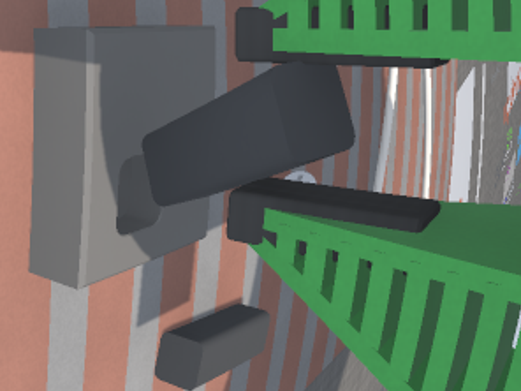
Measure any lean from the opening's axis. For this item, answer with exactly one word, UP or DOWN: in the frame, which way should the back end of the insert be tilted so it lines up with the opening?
DOWN

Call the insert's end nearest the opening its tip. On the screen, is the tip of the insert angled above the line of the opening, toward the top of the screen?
No

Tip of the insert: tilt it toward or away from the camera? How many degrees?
Toward, 28.8°

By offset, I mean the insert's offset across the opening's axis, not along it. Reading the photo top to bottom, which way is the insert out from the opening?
Toward the top

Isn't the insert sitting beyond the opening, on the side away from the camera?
No

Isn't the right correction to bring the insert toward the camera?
No
